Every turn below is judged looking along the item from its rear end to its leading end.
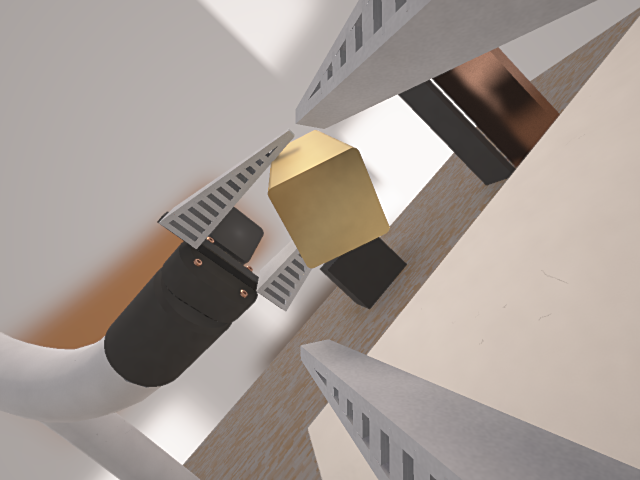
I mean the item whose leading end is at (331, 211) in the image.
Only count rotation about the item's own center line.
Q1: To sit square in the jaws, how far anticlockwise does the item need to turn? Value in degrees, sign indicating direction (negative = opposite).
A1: -21
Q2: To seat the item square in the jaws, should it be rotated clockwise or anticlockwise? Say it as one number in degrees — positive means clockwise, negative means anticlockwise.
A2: +21
